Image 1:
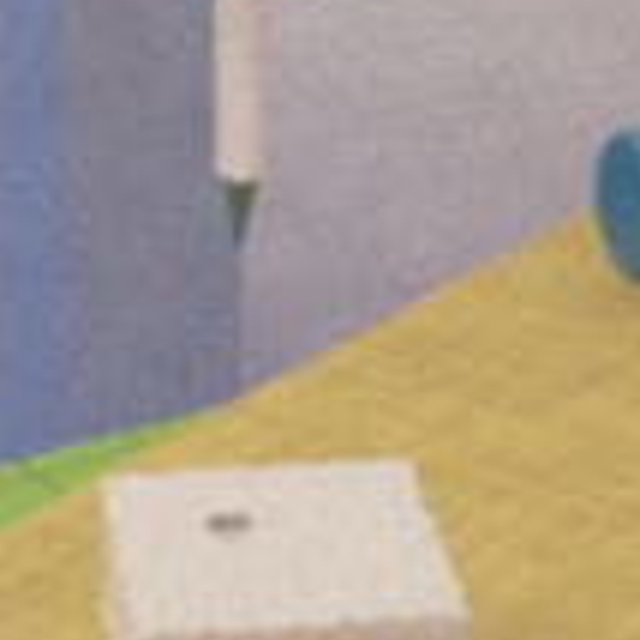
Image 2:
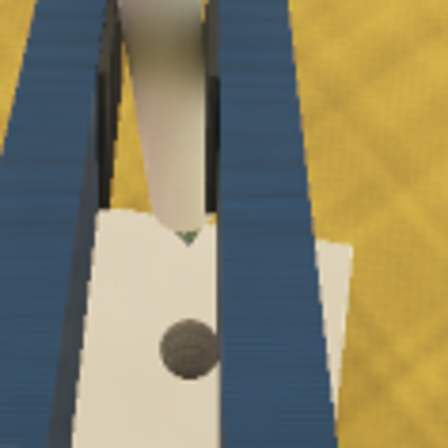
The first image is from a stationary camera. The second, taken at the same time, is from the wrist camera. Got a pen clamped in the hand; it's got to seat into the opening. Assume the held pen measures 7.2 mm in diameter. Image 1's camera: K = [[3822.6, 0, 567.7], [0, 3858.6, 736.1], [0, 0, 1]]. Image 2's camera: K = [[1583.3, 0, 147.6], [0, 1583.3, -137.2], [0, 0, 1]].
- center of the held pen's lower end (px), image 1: (239, 249)
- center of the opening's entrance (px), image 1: (228, 523)
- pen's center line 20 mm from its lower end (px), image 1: (241, 131)
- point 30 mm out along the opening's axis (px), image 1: (226, 355)
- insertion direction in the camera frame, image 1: [-0.03, 0.88, 0.48]
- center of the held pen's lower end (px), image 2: (188, 243)
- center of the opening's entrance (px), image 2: (189, 349)
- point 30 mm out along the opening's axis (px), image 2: (191, 277)
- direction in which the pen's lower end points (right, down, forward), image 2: [0.06, 0.55, 0.83]
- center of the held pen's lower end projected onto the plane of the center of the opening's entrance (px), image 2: (187, 365)
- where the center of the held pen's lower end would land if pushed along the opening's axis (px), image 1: (242, 522)
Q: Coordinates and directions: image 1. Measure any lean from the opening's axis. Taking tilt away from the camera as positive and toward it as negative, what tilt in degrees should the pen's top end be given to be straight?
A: +2°
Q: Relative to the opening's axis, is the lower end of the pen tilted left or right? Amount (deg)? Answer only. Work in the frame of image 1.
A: 1° left
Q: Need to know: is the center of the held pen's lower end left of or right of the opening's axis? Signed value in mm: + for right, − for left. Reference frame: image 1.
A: 2
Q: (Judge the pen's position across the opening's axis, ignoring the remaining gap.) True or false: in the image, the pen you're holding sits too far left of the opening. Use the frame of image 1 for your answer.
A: False
